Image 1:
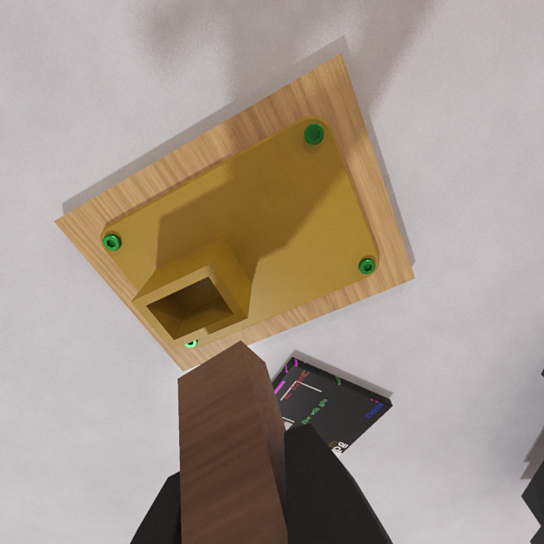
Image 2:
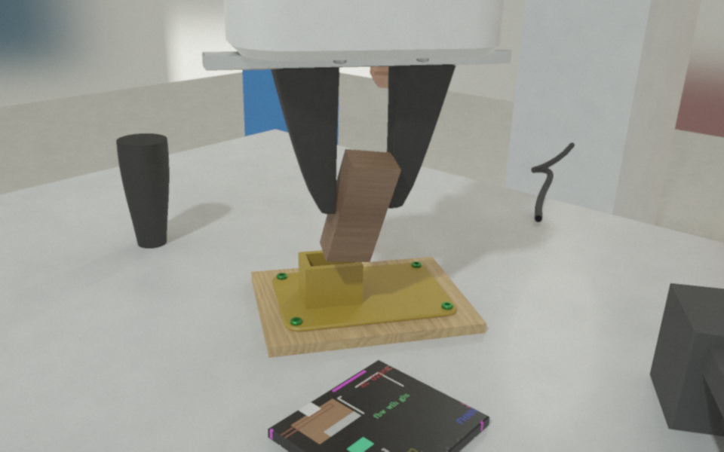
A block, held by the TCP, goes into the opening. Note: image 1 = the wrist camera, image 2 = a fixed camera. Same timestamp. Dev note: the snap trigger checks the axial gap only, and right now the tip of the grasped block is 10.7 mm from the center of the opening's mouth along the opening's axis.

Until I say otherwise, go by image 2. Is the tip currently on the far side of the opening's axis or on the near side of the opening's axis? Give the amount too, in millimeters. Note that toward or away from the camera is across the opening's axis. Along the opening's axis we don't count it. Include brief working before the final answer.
Image 2: tip at (344, 252), opening at (330, 258)
Image 1: tip at (223, 369), opening at (190, 310)
Let g be the gap along the axis, d the offset away from image 2's camera, and s the offset to the right in image 2
s ≈ 6.9 mm
In image 2 it looks 2.9 mm out along the axis: 0.91 g + 0.42 d = 2.9
In image 1 it looks 12.8 mm out along the axis: 0.6 g - 0.61 d - 0.51 s = 12.8
Solving: g = 10.7 mm, d = -16.2 mm
So: 16.2 mm to the near side
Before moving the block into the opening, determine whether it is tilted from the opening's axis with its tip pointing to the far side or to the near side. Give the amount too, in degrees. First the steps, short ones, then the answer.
If it were straight, the block would be seen about 66° from end-on
It's seen about 53° from end-on
Its tail end leans 66 - 53 = 13° to the near side, so its tip points to the far side
So: 13° to the far side
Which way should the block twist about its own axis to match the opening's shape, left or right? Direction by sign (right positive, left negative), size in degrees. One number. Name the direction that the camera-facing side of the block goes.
-4
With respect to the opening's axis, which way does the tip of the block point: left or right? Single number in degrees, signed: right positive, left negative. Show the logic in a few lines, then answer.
Tip at (344, 252)
50 mm back along its center line: (371, 163)
If it were straight, that would be at (346, 150)
The difference has a component of 24.7 px right
At about 2.28 px/mm, that's 24.7 / 2.28 = 10.8 mm
Its tail end leans asin(10.8 / 50) = 12° that way, so its tip points left
So: -12
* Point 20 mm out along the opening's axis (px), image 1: (170, 355)
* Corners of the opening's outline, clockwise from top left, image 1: (145, 305), (208, 276), (234, 314), (174, 340)
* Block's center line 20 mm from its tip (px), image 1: (234, 437)
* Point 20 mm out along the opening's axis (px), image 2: (330, 221)
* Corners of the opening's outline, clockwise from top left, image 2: (305, 254), (348, 250), (355, 262), (310, 266)
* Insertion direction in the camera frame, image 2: [-0.03, 0.92, 0.38]
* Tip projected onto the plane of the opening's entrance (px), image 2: (344, 272)
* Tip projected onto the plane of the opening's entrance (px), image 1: (227, 345)
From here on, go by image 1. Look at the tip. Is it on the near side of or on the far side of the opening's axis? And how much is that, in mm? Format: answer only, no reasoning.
9.8 mm to the far side
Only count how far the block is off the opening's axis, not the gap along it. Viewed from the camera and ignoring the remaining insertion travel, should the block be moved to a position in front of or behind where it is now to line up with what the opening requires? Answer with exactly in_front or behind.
in_front
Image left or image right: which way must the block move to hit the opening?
Image left
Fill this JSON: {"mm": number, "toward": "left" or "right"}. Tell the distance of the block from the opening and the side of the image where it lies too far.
{"mm": 14.5, "toward": "right"}
